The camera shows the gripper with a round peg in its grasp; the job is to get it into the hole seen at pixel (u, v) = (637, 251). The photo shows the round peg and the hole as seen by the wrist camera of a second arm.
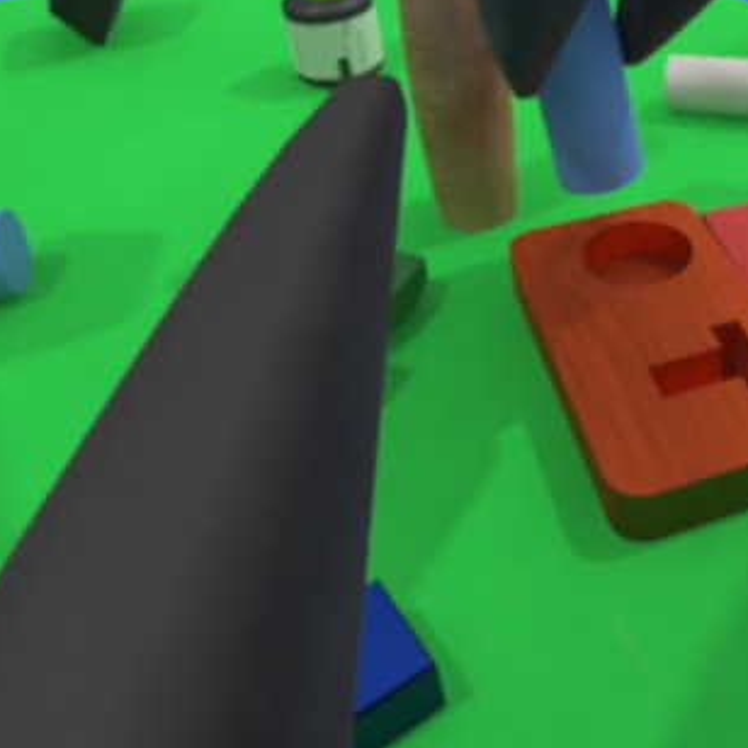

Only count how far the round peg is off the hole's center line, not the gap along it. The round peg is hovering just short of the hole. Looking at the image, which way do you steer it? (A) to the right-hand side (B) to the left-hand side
A
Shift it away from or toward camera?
Toward
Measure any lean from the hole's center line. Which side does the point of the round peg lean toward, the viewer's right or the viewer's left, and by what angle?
The viewer's right, 8°
